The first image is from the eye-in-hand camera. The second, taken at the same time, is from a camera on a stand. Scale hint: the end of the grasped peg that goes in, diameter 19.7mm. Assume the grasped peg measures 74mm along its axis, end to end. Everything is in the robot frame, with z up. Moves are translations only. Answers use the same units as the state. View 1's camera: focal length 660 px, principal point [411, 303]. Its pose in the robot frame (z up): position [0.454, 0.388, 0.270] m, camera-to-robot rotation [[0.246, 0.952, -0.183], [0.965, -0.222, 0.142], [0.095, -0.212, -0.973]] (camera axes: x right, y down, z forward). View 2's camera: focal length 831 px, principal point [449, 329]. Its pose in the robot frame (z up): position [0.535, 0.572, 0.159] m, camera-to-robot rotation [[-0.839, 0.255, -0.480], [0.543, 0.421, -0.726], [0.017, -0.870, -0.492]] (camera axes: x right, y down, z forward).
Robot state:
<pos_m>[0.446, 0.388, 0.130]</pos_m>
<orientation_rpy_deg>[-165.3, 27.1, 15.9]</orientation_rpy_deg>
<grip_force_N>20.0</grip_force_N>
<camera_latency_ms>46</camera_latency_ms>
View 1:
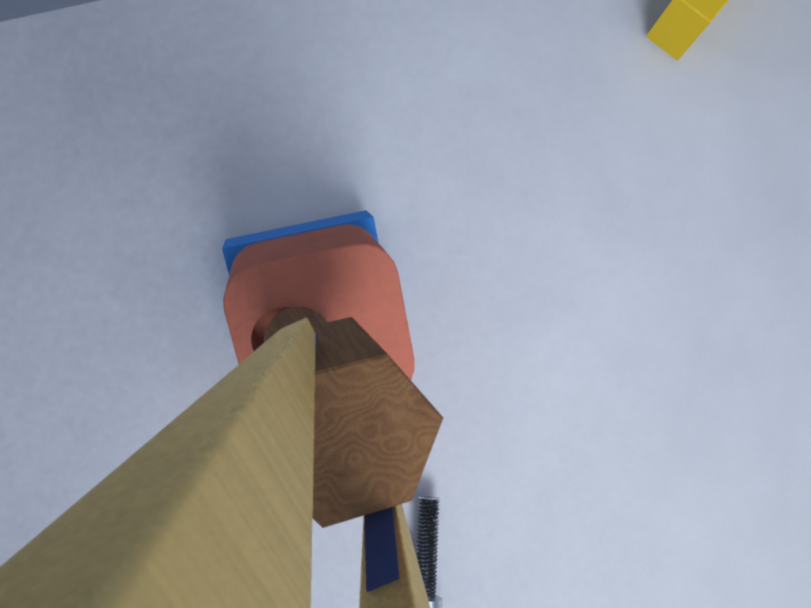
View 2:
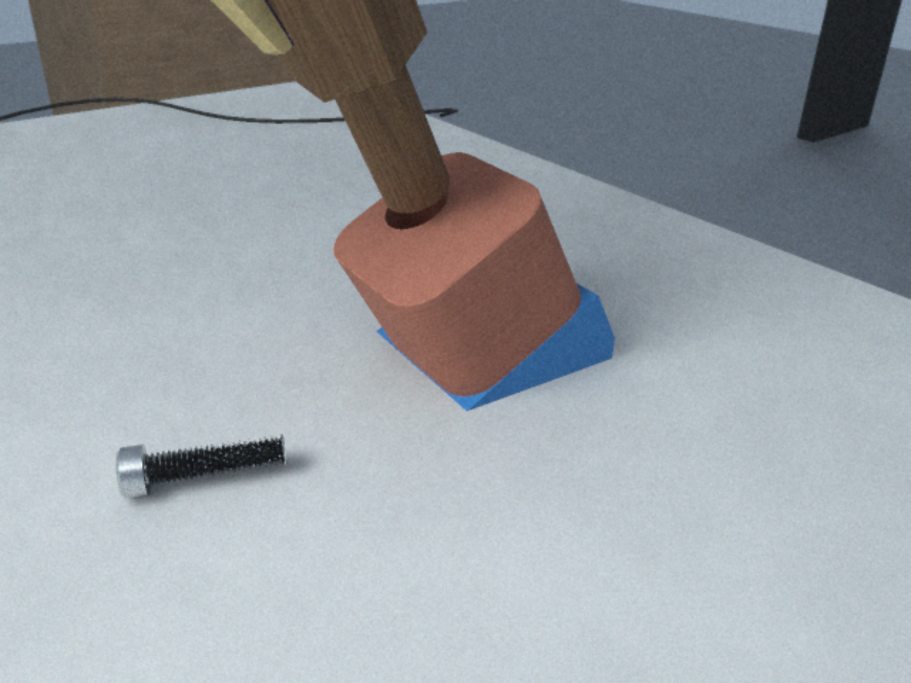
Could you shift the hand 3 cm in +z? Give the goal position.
[0.446, 0.388, 0.160]
